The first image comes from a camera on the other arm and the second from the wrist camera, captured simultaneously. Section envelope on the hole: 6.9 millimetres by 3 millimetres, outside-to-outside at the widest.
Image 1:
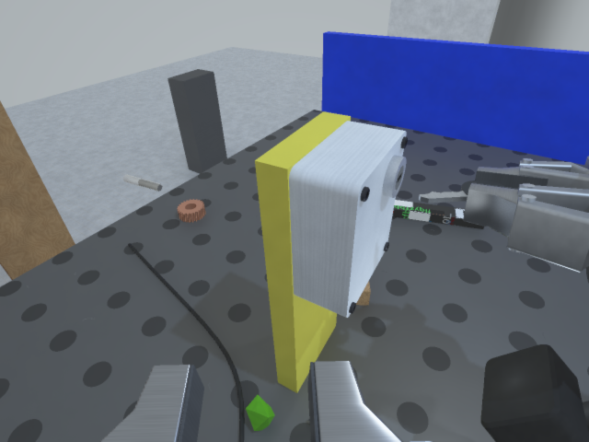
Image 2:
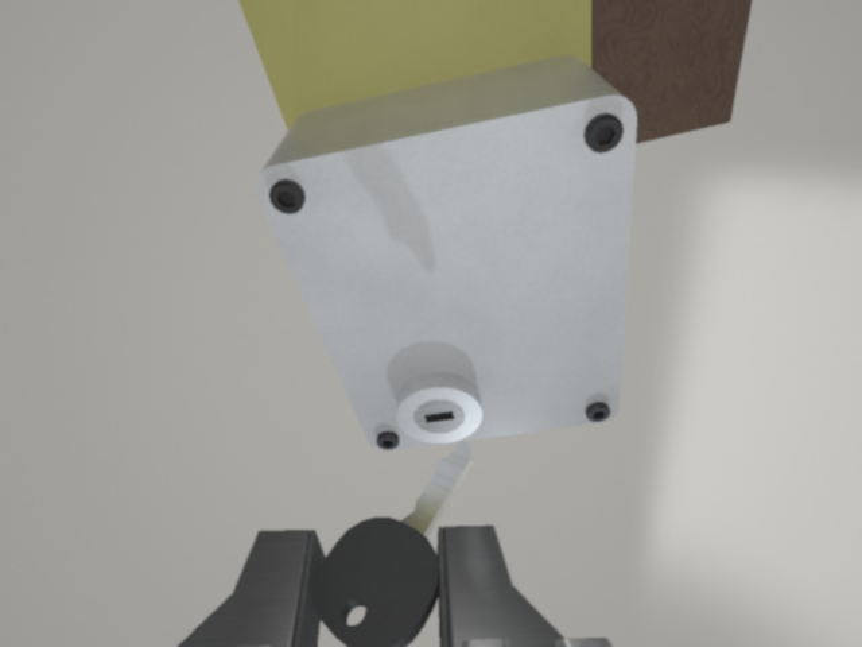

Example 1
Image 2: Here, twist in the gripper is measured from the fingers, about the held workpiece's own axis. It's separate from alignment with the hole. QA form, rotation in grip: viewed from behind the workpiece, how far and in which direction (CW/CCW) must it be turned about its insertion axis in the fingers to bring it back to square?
11.5° CW
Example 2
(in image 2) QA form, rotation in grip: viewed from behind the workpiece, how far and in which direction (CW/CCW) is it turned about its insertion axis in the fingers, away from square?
11.5° CCW
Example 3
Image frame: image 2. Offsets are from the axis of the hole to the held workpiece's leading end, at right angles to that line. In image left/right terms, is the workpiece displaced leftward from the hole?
No
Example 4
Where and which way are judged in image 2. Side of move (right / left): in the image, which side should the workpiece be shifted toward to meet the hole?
Left
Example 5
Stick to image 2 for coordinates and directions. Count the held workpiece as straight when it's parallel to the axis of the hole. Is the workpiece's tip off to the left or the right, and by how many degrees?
The right, 32.9°
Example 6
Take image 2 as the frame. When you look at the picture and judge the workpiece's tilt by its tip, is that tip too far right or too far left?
The tip is too far right.
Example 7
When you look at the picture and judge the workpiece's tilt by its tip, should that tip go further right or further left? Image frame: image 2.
The tip should go further left.
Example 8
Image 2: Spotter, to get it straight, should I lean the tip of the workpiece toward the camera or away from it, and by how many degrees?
Away from the camera, 5.5°
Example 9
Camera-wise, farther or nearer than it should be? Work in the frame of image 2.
Nearer
